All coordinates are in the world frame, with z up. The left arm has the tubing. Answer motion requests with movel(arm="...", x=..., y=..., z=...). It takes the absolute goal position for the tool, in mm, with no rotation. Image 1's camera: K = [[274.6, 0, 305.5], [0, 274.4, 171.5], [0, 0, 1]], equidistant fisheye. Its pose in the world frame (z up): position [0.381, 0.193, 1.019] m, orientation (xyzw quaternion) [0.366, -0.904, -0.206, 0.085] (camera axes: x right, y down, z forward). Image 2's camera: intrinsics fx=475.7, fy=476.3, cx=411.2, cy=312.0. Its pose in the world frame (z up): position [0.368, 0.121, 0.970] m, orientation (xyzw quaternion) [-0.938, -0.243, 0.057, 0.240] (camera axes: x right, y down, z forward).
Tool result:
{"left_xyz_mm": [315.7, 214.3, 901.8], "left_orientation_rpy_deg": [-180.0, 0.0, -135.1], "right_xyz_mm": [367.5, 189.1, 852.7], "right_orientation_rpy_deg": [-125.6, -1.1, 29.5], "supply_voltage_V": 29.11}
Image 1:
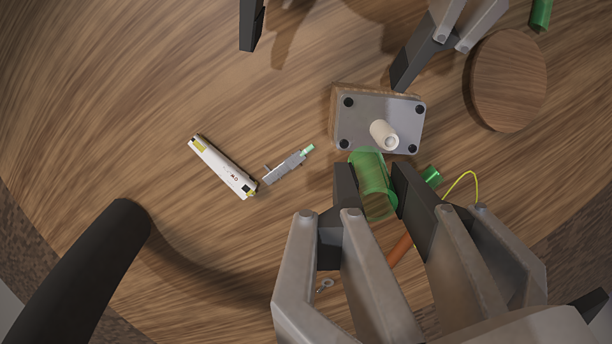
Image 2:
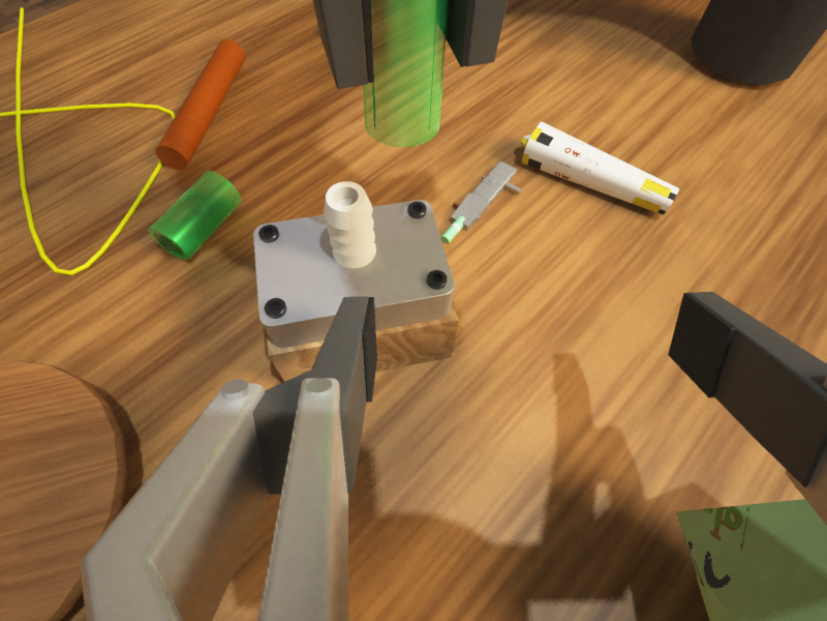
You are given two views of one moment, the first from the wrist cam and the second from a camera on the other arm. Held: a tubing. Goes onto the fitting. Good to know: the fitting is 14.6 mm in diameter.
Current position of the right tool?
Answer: [367.5, 189.1, 852.7]
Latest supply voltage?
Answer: 29.11 V
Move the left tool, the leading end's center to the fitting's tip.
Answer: movel(arm="left", x=306.6, y=197.2, z=886.0)
